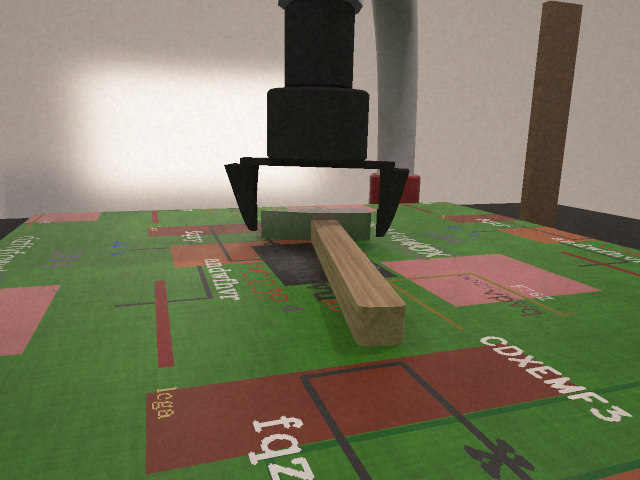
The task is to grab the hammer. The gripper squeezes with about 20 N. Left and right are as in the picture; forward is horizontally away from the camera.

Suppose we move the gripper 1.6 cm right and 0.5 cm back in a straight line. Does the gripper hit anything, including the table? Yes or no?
Yes
